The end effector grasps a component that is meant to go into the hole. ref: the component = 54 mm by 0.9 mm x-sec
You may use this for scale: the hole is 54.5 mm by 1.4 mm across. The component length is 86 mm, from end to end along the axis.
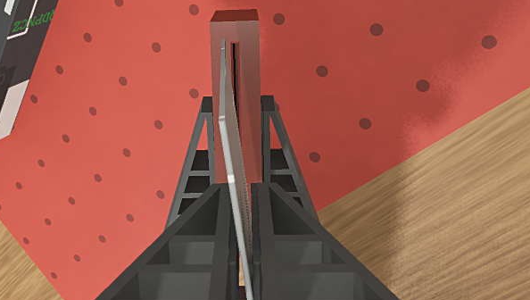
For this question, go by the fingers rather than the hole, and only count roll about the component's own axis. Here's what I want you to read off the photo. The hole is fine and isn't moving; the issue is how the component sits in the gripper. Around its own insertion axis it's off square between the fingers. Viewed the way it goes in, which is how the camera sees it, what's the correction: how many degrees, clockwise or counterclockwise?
7 degrees clockwise
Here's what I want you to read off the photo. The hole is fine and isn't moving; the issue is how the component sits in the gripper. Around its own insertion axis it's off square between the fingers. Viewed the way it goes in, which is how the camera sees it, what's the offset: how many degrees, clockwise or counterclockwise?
7 degrees counterclockwise
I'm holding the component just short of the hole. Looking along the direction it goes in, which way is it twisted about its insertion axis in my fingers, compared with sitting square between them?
Counterclockwise
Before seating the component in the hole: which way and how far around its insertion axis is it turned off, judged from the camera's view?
counterclockwise 7°
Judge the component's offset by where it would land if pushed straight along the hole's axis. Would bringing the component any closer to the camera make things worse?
Yes
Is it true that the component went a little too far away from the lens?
No
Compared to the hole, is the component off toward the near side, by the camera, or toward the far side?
Toward the near side, 3 mm.
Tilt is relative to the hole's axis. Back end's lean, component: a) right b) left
a
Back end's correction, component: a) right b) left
b
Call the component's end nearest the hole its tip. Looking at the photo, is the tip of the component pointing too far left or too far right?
It's pointing too far left.
